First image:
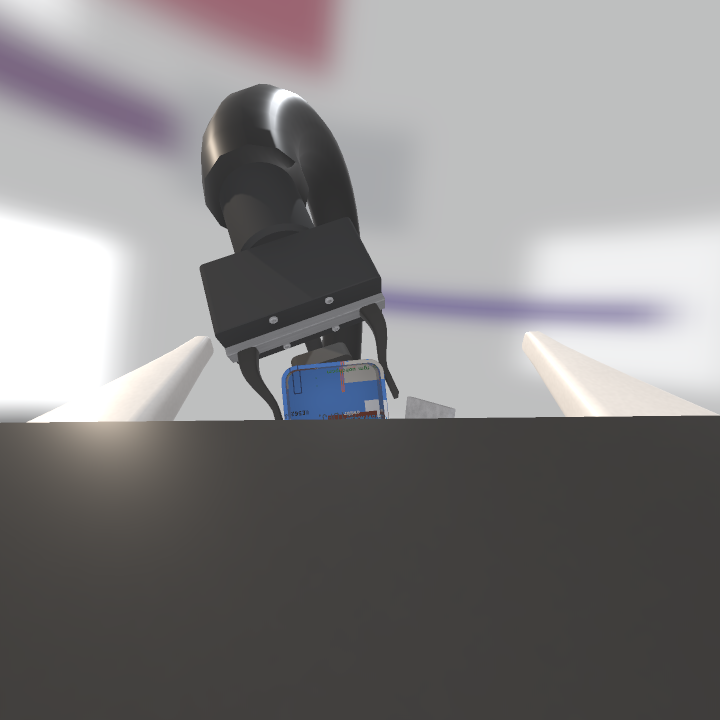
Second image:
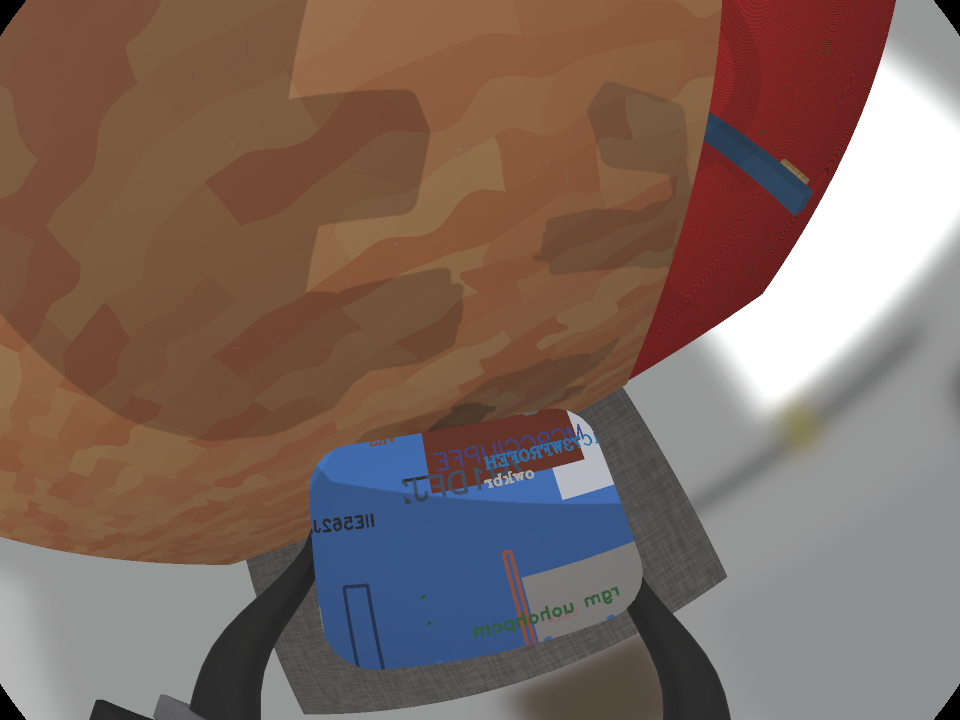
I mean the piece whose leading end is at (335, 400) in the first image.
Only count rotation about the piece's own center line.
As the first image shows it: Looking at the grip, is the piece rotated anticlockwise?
No
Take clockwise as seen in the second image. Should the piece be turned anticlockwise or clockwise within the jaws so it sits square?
Clockwise
